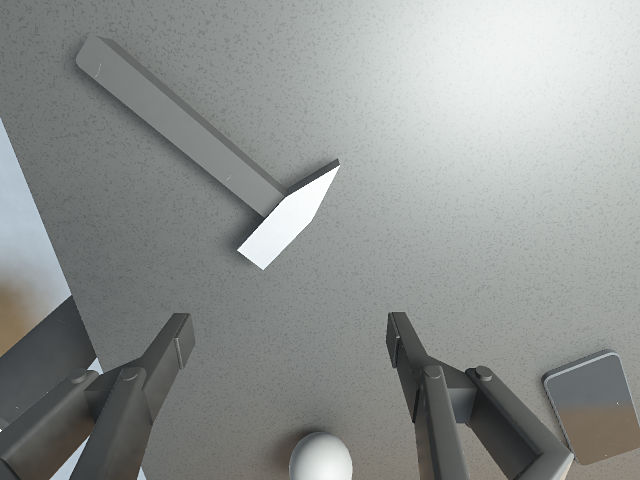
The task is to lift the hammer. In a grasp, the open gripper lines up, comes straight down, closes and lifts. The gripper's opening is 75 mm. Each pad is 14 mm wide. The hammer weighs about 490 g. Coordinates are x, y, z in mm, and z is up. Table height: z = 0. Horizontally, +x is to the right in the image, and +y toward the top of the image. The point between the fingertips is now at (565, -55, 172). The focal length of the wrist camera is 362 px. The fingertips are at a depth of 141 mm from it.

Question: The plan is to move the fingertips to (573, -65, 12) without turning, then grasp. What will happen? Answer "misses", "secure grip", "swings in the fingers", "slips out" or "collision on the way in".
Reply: collision on the way in
